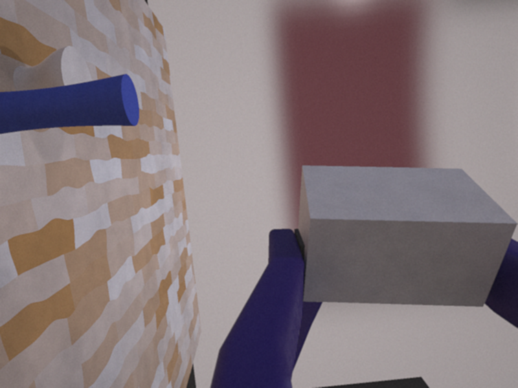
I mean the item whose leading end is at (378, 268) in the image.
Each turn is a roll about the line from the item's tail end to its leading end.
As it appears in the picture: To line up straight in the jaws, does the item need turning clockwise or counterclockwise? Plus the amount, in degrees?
counterclockwise, 5°
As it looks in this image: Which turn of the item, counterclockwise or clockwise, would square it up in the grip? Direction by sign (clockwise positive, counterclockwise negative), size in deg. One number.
-5
